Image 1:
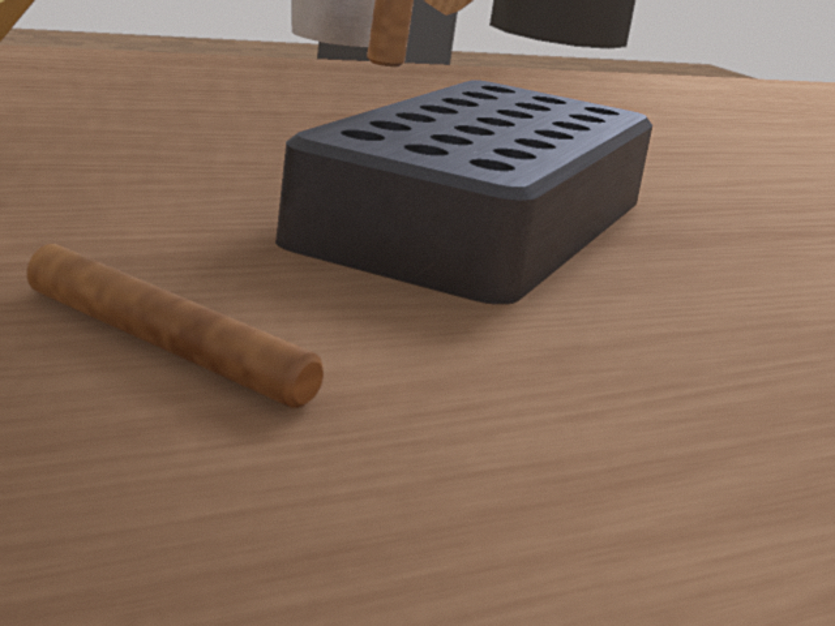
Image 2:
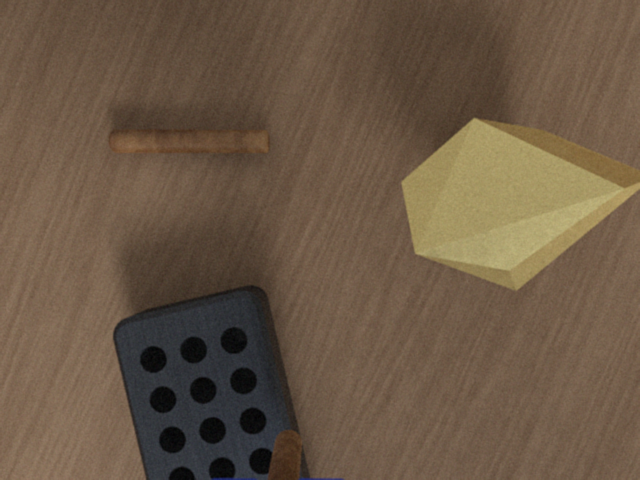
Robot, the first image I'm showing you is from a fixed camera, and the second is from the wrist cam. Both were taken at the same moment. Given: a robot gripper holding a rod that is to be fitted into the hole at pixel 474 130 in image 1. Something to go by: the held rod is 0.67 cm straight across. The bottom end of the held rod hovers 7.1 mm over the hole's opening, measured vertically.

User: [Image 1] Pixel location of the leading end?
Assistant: (385, 64)
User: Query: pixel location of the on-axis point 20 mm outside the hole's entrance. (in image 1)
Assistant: (493, 12)
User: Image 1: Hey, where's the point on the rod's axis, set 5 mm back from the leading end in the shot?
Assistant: (389, 35)
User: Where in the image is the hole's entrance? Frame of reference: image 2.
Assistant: (212, 430)
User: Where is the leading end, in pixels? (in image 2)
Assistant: (288, 441)
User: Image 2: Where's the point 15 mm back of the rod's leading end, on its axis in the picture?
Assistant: (284, 470)
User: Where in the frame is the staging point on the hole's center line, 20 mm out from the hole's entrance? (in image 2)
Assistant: (194, 464)
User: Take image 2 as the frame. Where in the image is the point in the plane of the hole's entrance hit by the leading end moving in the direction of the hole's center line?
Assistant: (290, 430)
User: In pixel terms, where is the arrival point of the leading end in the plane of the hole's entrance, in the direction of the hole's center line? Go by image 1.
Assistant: (379, 103)
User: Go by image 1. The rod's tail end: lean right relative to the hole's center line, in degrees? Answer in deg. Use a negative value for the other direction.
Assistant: 1
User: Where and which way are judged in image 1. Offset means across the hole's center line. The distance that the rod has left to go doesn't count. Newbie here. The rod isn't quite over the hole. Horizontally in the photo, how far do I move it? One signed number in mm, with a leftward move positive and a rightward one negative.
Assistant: -17 mm
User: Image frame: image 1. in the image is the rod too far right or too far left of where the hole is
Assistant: too far left
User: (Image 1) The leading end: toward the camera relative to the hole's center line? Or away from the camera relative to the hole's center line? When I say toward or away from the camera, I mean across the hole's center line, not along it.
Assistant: away
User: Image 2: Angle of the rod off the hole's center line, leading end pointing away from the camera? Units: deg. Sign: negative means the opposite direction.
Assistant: -1
